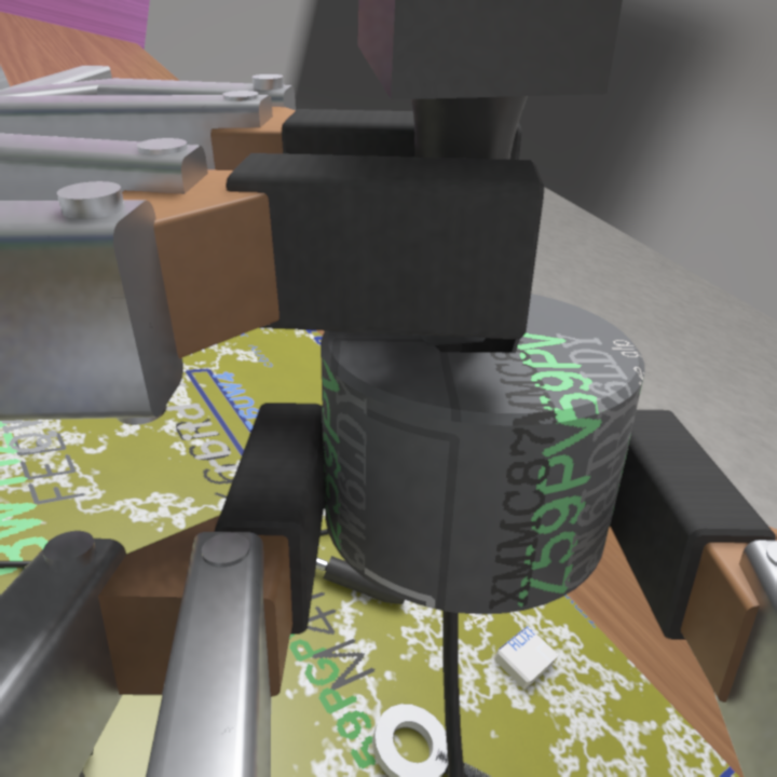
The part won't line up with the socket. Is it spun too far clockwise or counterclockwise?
It's spun 8° too far counterclockwise.
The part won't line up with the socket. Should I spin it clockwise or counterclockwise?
Spin it 8° clockwise.
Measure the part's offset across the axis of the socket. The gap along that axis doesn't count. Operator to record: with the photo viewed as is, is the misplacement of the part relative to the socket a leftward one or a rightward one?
Leftward
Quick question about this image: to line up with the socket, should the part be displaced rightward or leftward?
It should be displaced rightward.
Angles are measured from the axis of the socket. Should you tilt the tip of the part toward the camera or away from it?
toward
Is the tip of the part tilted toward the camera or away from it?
away
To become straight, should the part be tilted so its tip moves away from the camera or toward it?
It should be tilted so its tip moves toward the camera.
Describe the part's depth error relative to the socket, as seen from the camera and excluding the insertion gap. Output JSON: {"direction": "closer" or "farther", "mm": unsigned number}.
{"direction": "closer", "mm": 1.2}
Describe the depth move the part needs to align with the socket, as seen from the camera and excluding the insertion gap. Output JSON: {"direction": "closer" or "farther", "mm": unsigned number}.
{"direction": "farther", "mm": 1.2}
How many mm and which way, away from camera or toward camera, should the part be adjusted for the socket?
1.2 mm away from the camera.
